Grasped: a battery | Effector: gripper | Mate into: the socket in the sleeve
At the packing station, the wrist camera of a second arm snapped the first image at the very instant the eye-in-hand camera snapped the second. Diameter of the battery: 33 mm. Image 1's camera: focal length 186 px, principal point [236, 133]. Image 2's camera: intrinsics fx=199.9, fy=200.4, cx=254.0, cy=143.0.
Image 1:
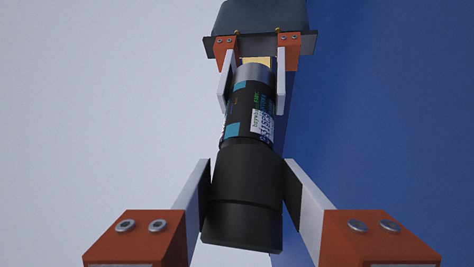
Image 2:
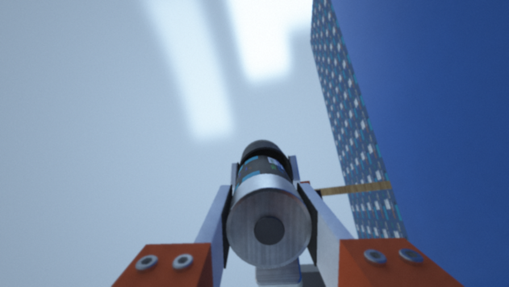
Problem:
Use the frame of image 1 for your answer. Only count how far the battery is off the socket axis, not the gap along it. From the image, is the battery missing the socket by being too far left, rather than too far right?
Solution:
Yes

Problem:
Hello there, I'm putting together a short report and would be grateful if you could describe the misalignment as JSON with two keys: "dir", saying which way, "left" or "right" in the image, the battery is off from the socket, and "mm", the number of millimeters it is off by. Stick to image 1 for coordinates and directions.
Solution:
{"dir": "left", "mm": 2.8}

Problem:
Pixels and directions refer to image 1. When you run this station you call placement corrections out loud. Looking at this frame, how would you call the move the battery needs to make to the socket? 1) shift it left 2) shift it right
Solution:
2

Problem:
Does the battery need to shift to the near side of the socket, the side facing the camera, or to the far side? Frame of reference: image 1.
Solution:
far
